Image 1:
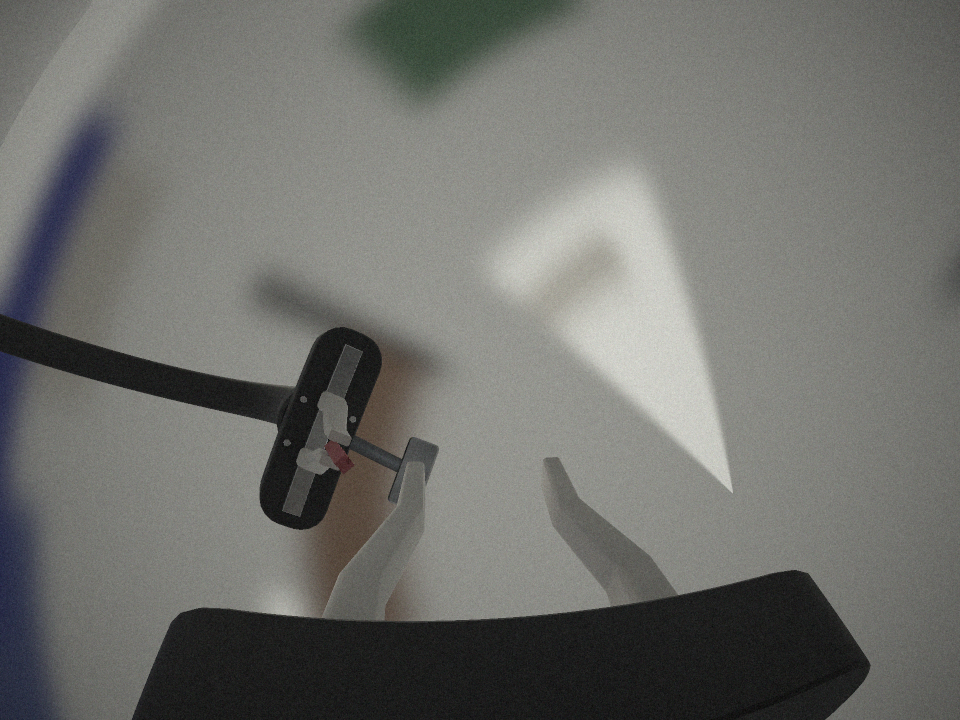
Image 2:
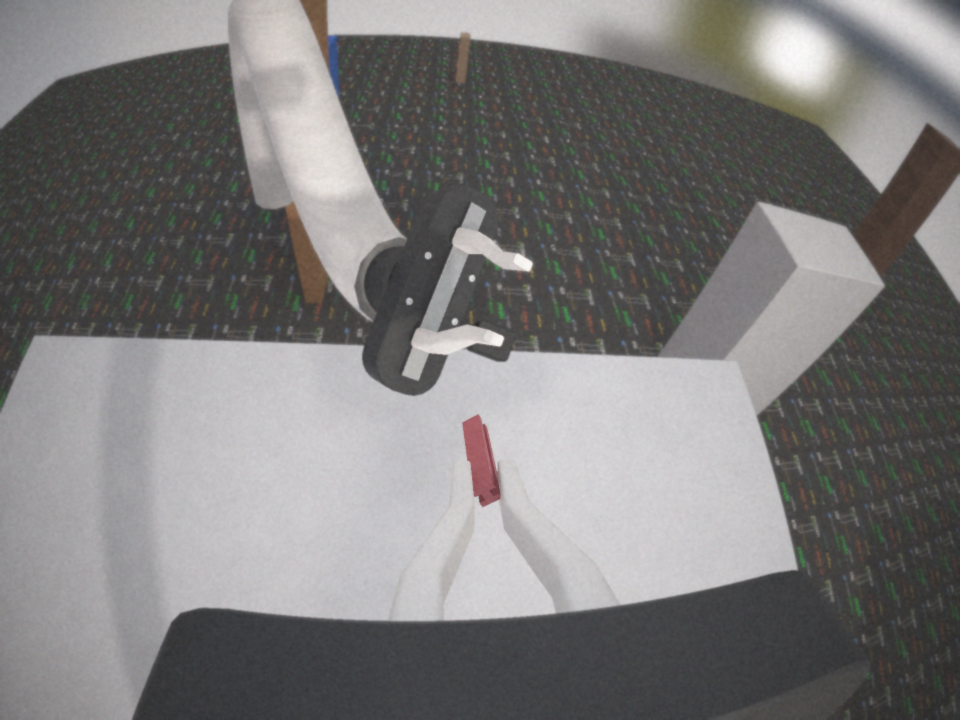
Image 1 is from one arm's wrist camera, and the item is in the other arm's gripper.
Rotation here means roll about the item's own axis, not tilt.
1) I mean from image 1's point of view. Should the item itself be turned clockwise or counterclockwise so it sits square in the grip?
counterclockwise
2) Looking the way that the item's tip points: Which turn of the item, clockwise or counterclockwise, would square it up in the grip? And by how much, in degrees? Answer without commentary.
29° clockwise
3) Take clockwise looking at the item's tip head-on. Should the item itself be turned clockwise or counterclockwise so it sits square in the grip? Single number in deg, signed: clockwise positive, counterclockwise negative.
-29
